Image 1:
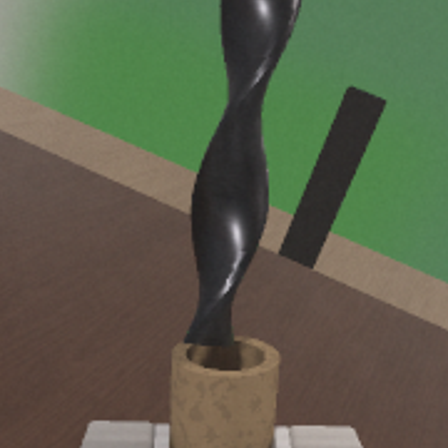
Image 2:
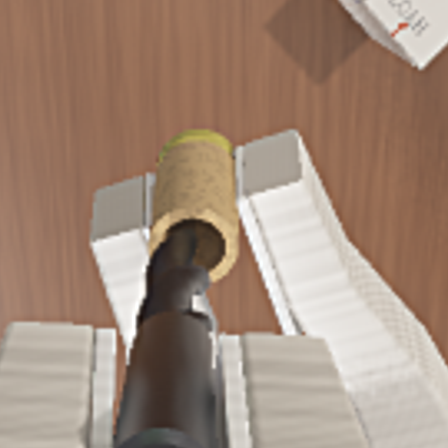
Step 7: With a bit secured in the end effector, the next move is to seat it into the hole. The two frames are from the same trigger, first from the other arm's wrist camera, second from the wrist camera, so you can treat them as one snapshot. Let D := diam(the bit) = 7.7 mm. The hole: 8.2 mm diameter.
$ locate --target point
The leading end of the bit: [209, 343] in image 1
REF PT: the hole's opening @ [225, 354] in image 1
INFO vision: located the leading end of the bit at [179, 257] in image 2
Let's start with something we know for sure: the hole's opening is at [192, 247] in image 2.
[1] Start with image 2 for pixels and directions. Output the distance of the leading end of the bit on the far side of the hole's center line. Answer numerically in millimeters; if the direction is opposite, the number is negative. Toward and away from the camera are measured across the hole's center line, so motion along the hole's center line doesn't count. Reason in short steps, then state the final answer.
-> Image 2: leading end at [179, 257], hole at [192, 247]
Image 1: leading end at [209, 343], hole at [225, 354]
Let g be the gap along the axis, d the offset away from image 2's camera, and s the offset to the right in image 2
s ≈ -1.5 mm
In image 2 it looks 1.3 mm out along the axis: 0.49 g + 0.87 d + 0.01 s = 1.3
In image 1 it looks 1.0 mm out along the axis: 0.92 g - 0.36 d - 0.12 s = 1.0
Solving: g = 1.2 mm, d = 0.8 mm
Answer: 0.8
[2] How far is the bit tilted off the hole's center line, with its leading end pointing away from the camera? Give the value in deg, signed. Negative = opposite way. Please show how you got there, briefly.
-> If it were straight, the bit would be seen about 30° from end-on
It's seen about 12° from end-on
Its back end leans 30 - 12 = 18° nearer to the camera, so its leading end points further from the camera
Answer: 18
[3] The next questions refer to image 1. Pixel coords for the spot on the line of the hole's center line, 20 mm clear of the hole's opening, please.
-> [236, 151]
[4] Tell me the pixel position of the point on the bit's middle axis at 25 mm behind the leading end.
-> [248, 82]
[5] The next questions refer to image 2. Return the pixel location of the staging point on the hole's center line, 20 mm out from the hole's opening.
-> [187, 337]
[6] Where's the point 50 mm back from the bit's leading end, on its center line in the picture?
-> [169, 385]
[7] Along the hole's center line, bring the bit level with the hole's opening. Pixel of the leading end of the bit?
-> [179, 252]
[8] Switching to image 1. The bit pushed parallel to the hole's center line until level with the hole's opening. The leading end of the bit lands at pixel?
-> [208, 355]
